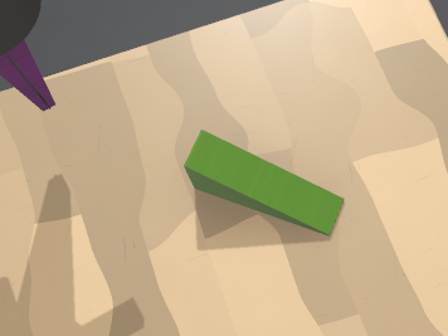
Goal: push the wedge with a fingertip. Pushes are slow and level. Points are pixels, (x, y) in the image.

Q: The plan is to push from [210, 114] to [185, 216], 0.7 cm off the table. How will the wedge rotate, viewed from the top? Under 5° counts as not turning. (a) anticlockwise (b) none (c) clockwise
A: a
